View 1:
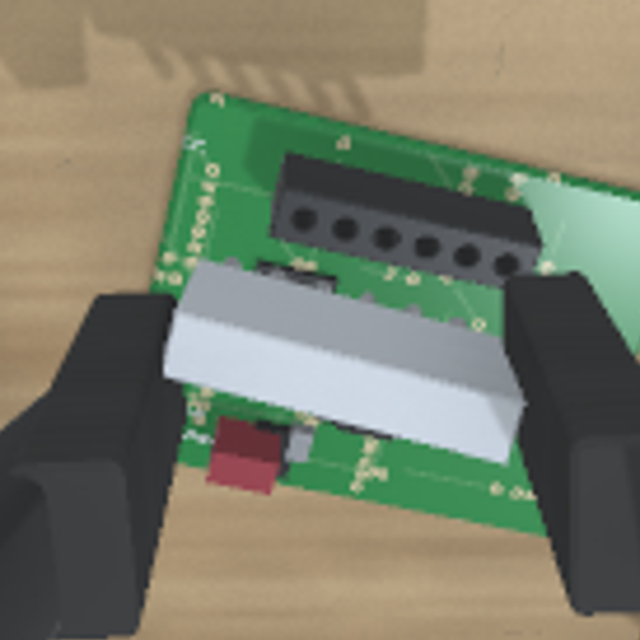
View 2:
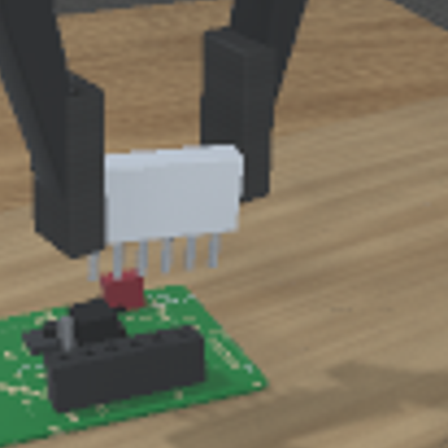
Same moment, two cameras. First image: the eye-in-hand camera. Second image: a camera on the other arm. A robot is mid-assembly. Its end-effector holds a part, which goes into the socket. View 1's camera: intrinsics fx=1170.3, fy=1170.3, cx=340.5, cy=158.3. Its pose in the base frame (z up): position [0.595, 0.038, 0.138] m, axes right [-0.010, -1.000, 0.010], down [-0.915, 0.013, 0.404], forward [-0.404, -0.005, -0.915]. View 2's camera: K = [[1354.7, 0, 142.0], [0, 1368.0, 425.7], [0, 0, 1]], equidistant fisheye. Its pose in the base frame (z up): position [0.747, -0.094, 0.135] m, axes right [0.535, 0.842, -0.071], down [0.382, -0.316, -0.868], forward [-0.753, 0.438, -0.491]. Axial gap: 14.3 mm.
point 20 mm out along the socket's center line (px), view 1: [418, 332]
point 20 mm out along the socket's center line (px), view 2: [116, 254]
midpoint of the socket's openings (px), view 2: [123, 344]

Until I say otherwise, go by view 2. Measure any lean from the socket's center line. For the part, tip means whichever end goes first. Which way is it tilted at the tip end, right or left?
left

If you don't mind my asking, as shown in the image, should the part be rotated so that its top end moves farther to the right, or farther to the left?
Its top end should move 7° farther to the left.

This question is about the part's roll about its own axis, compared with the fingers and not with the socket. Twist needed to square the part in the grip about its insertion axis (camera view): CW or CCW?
CCW

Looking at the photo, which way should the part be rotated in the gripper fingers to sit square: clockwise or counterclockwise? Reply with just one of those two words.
counterclockwise

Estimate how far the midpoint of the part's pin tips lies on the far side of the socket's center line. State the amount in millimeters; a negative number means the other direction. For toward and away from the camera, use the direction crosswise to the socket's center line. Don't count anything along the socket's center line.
3

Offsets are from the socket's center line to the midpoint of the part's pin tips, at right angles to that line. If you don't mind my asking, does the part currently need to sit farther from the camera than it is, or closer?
closer
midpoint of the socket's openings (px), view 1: [406, 243]

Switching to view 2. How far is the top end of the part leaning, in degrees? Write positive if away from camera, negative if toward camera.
-10°

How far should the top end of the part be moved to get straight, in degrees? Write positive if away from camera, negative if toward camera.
+10°
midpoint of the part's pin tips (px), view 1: [345, 295]
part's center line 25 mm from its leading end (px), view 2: [162, 163]
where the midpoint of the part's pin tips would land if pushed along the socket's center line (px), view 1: [343, 234]

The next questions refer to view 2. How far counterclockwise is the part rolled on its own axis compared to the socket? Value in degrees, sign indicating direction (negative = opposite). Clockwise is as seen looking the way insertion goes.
-1

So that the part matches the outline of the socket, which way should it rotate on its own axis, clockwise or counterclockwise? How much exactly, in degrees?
counterclockwise, 1 degree
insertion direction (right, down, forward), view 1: [-0.01, -0.40, 0.91]
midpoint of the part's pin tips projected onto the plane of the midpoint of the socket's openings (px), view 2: [157, 336]
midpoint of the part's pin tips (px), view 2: [153, 272]

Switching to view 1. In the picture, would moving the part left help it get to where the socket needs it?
No

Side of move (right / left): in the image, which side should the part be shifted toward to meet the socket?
Right
